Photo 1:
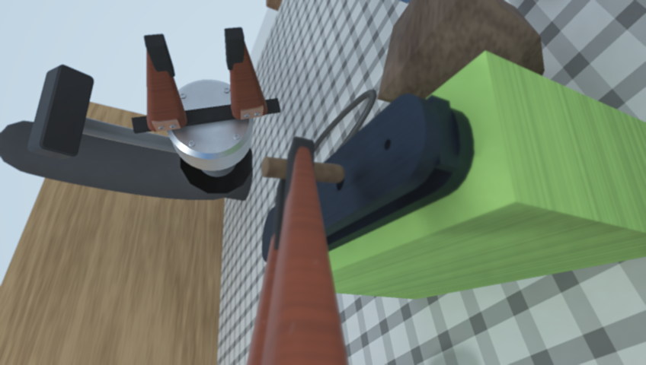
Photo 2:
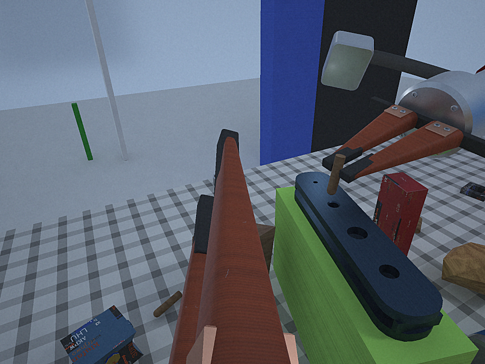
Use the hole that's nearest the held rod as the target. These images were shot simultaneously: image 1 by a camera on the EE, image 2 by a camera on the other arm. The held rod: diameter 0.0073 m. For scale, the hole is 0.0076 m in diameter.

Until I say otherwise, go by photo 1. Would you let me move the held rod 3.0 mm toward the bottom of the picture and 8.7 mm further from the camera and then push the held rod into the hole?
Not yet. Tilt the held rod's rear end 6 degrees toward the top of the picture and 5 degrees further from the camera, pivoting on its tip. Then make that move, and guide it straight in.
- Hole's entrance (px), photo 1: (338,181)
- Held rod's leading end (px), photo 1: (343,174)
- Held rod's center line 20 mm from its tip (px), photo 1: (296,169)
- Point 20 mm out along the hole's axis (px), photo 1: (293,171)
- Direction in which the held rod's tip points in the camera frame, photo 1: [0.87, 0.07, 0.49]
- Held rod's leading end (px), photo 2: (330,194)
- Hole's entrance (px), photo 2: (333,204)
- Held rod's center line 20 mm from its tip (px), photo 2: (336,170)
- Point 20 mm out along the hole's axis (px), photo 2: (337,180)
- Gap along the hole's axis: 2.9 mm
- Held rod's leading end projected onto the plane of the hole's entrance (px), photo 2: (330,197)
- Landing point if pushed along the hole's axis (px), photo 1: (350,175)
